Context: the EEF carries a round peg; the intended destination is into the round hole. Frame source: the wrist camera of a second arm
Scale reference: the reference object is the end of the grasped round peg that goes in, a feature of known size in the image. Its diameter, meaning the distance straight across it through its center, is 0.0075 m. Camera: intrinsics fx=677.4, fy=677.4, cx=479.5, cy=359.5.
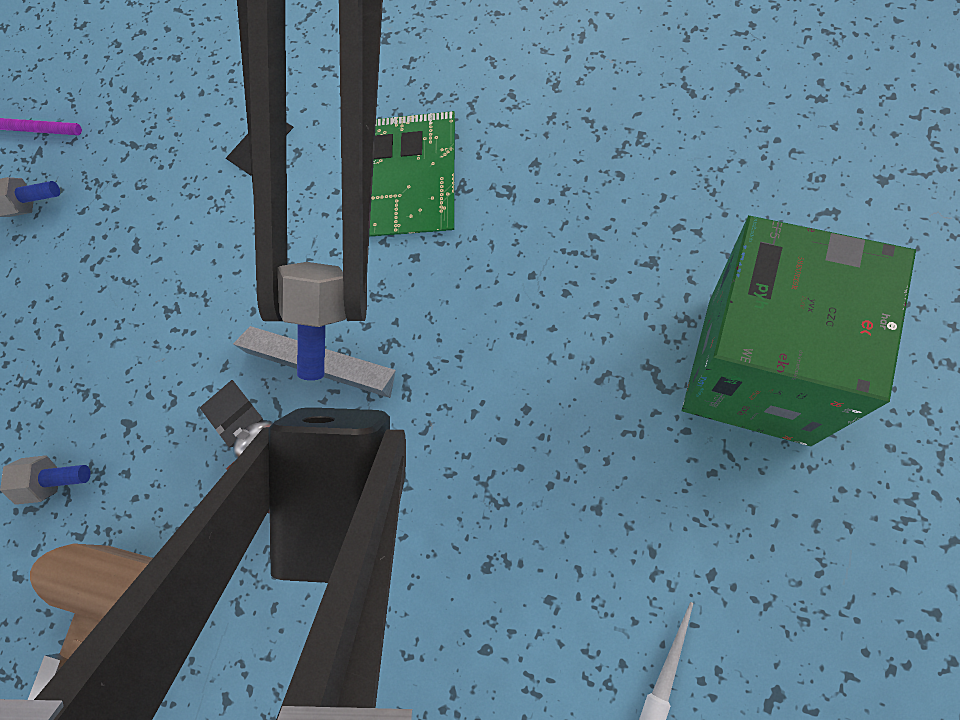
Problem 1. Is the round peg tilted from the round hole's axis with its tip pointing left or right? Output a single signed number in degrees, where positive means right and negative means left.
-1
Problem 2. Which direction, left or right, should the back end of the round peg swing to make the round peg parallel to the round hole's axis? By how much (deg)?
left, 1°
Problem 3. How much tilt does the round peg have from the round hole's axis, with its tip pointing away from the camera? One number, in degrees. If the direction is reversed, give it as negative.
16
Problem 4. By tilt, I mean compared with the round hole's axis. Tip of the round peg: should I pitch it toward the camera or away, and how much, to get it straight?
Toward, 16°
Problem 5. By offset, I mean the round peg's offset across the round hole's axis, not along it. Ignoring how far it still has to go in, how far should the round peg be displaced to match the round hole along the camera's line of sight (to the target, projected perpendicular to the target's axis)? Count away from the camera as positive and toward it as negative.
-22 mm
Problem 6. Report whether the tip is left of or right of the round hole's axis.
left
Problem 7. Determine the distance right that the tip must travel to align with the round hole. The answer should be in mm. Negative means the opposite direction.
2
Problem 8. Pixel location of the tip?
x=310, y=374
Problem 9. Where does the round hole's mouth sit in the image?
x=318, y=419
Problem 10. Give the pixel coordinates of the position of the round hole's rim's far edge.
x=318, y=416
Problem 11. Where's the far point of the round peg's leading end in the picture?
x=310, y=369
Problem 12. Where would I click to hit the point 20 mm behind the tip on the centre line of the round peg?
x=311, y=308
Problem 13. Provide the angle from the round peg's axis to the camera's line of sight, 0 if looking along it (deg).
66°
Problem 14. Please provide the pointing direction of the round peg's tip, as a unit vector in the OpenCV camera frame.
[-0.11, 0.92, 0.37]
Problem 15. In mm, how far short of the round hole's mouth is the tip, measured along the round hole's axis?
8 mm
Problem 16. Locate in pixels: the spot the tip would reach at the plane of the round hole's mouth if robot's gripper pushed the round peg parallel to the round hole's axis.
x=310, y=403
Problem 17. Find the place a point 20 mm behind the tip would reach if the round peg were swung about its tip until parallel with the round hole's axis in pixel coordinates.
x=310, y=304
